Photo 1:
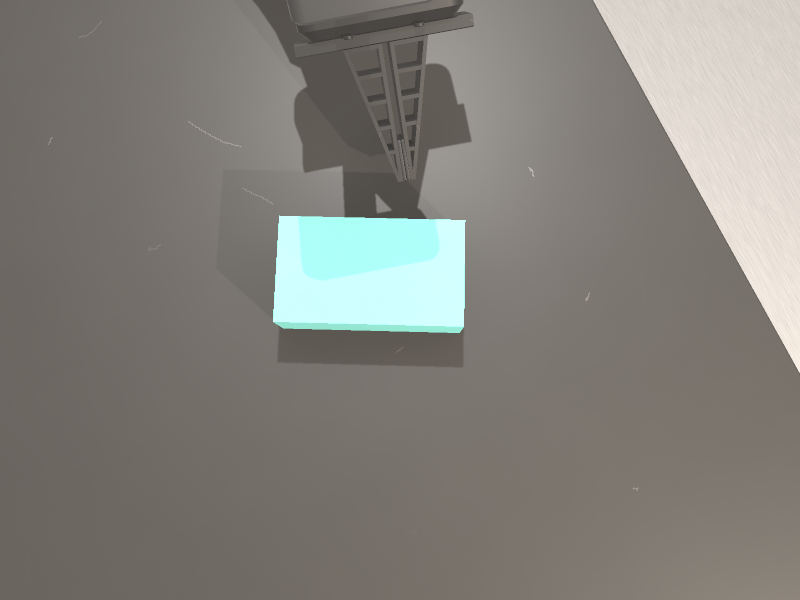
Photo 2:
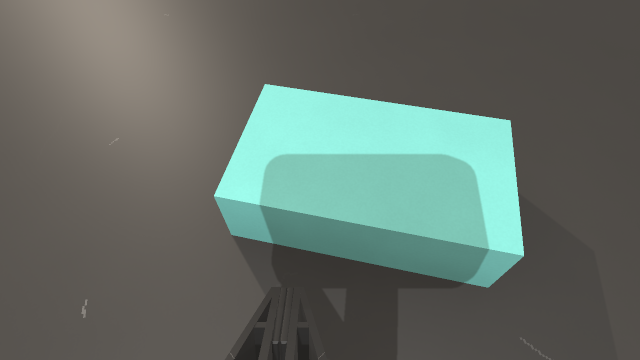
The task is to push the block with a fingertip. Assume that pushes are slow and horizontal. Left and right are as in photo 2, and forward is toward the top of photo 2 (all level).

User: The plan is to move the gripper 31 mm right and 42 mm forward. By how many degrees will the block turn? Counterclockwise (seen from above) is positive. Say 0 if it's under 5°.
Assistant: 14

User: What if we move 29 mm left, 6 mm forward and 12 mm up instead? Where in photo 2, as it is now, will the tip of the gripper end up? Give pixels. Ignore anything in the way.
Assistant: (182, 273)
